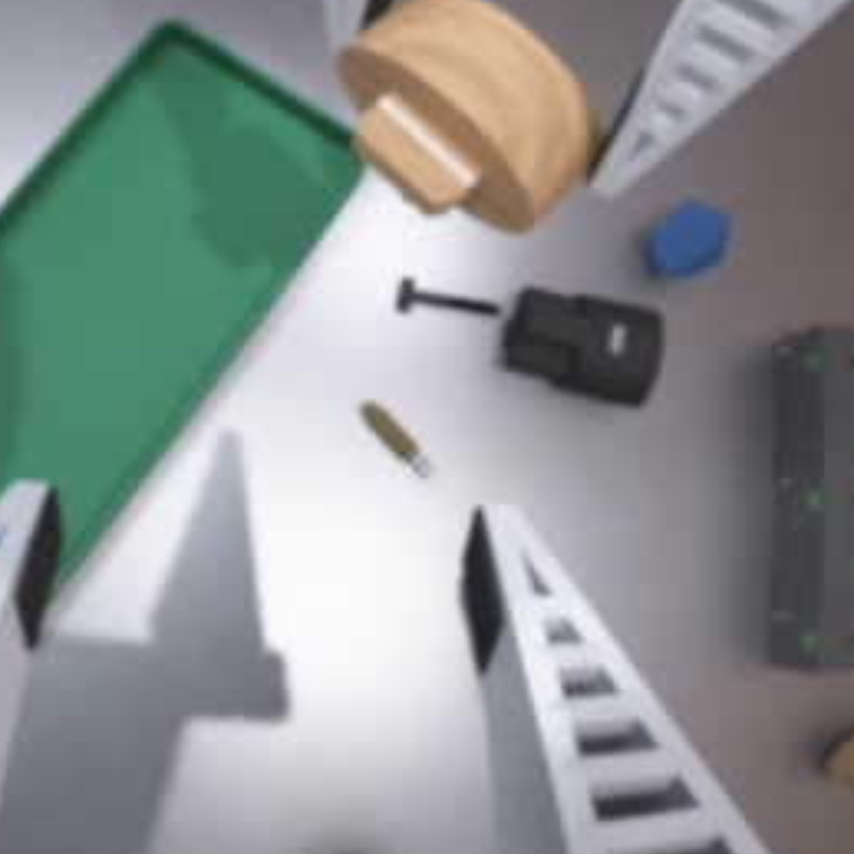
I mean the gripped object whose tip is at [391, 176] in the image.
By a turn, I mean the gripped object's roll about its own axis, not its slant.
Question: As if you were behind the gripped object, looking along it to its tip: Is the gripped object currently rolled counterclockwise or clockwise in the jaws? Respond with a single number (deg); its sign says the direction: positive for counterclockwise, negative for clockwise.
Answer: 8
